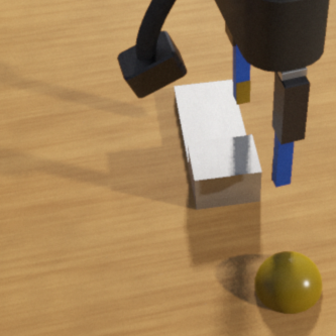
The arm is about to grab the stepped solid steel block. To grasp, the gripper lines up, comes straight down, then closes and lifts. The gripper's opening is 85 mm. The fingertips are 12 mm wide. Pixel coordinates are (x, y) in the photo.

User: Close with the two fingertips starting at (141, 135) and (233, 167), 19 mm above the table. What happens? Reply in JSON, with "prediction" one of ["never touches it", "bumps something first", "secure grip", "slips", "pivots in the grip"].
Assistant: {"prediction": "bumps something first"}
